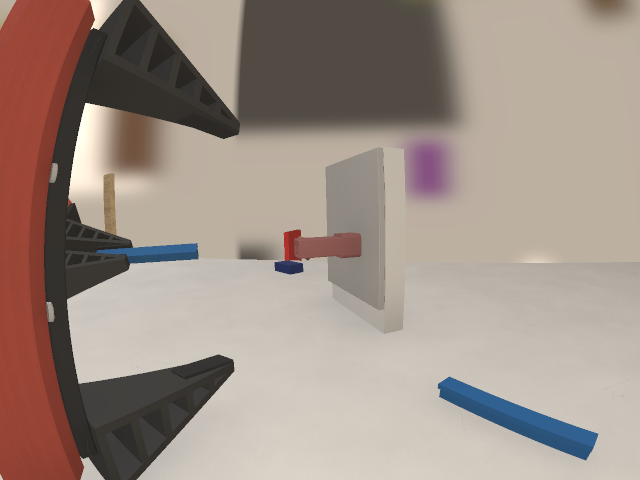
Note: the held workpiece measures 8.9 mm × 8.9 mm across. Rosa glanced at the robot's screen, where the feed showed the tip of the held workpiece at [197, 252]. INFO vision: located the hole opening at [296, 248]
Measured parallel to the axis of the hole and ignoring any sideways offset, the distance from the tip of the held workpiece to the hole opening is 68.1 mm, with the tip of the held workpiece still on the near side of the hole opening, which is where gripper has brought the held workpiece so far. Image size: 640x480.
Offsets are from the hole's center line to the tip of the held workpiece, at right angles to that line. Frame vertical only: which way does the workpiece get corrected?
Toward the bottom

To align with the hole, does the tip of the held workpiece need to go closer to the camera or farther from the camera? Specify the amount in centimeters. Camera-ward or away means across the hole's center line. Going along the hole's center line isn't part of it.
Can't tell exactly from this view: somewhere between 1.00 cm closer and 0.20 cm farther. I'd look again from closer, or from another side.

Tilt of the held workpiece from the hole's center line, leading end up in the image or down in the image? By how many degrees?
0.2° down

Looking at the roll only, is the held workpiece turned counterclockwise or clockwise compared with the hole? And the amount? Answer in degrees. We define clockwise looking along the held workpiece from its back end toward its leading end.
Unclear from this view: somewhere between 53.0° clockwise and 17.0° clockwise. I'd look again from closer, or from another side.

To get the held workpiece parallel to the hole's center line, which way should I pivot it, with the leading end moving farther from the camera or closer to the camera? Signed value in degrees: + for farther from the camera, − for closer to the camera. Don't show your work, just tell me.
3.1

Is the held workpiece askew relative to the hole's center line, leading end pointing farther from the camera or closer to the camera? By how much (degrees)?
3.1° closer
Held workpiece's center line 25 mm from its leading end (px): [162, 254]
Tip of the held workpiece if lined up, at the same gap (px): [197, 255]
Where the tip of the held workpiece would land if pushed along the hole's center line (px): [295, 245]
